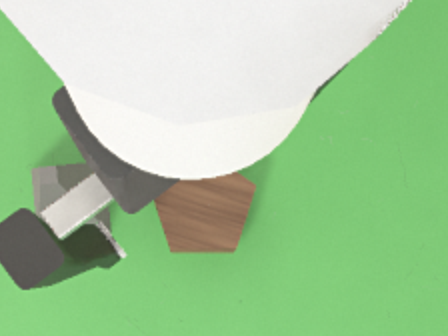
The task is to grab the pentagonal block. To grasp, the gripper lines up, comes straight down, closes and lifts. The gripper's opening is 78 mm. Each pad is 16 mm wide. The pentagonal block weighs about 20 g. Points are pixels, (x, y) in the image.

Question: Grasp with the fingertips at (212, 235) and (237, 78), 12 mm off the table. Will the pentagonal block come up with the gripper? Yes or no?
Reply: No
